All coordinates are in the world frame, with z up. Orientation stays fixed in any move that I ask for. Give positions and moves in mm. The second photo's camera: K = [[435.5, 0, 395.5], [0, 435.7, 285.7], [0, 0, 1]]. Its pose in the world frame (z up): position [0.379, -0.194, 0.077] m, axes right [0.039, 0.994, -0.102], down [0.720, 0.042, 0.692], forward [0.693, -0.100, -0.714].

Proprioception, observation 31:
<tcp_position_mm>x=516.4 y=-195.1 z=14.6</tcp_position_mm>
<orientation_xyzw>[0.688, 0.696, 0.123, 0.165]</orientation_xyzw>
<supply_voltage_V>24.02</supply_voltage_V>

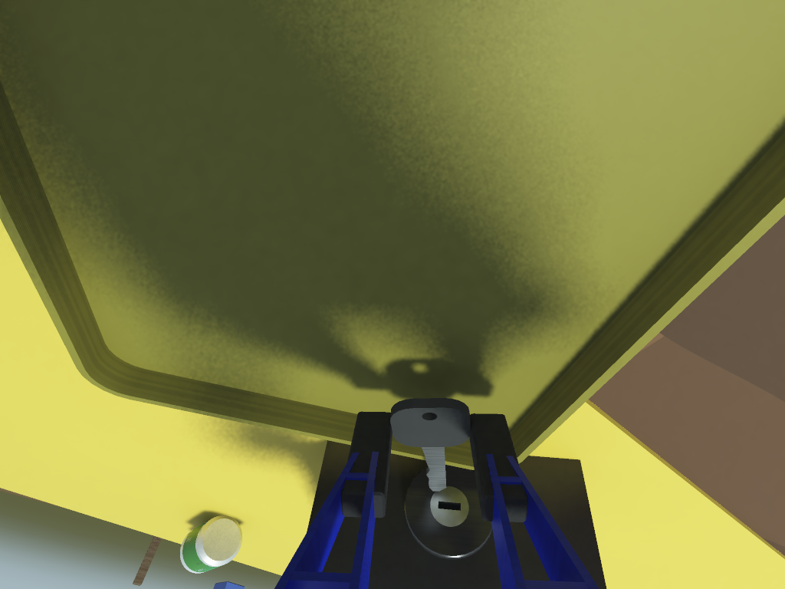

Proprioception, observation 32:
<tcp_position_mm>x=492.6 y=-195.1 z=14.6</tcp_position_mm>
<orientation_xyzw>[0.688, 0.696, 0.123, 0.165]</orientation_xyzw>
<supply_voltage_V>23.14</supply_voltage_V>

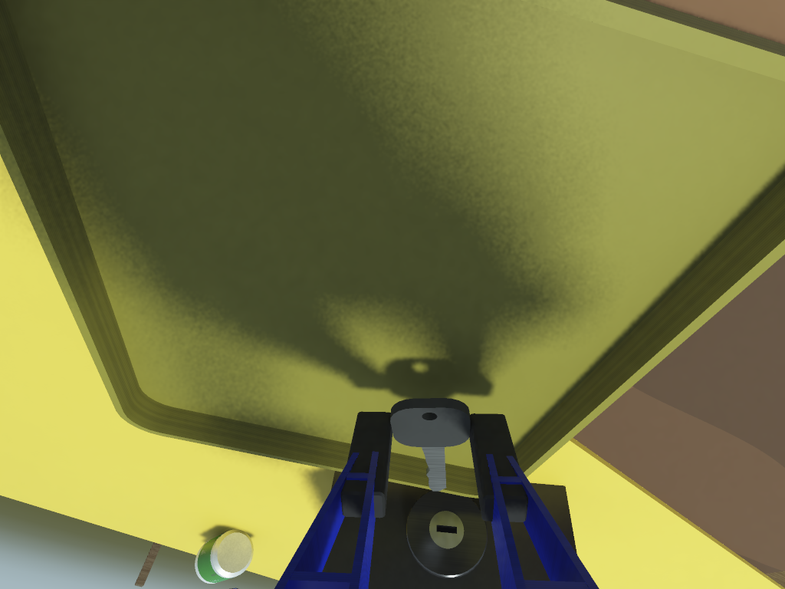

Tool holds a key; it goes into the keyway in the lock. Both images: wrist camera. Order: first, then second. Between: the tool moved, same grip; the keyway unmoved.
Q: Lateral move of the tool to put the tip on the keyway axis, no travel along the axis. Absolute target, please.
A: x=492.6 y=-190.4 z=18.9
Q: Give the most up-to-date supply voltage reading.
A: 23.14 V
